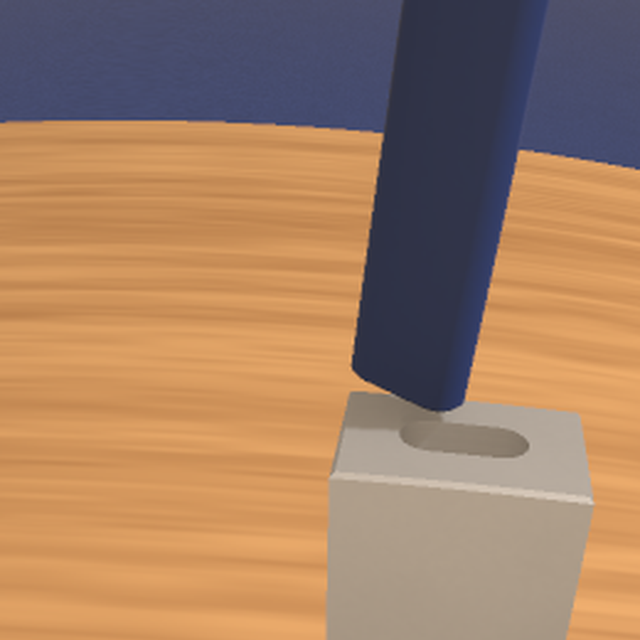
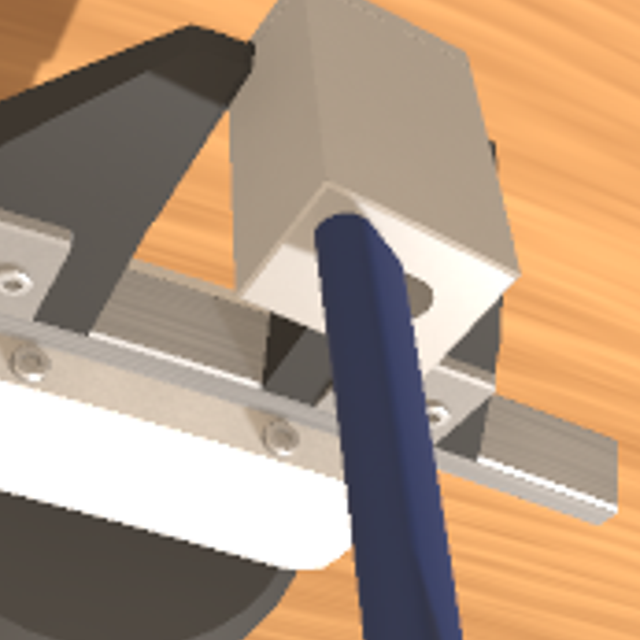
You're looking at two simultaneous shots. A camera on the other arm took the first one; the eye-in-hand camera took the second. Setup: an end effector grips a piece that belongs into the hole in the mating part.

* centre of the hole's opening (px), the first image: (464, 438)
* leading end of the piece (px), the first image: (406, 384)
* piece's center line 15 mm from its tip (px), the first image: (435, 225)
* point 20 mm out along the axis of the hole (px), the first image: (486, 206)
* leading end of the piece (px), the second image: (358, 249)
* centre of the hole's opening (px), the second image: (378, 286)
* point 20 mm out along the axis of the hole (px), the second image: (399, 446)
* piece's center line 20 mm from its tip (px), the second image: (386, 434)
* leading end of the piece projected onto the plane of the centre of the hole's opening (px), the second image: (356, 232)
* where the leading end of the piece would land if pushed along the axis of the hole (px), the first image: (405, 409)
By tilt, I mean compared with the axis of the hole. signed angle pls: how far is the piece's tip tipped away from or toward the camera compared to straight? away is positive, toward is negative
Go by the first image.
+5°
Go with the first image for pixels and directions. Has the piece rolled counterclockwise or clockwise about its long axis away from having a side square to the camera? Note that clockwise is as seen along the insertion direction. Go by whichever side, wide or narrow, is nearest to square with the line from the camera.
clockwise
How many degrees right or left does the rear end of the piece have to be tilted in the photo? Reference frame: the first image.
6° left.
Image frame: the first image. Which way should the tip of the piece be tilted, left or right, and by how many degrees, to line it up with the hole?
Right, 6 degrees
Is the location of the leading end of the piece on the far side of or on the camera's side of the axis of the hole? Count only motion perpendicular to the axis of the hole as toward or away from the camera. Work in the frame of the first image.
far side
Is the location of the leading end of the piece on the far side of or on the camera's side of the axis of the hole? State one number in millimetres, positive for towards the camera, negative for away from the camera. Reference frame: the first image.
-4.2
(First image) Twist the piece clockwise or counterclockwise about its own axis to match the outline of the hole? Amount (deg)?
29° counterclockwise
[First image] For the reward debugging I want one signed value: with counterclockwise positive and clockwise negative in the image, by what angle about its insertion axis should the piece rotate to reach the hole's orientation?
29°
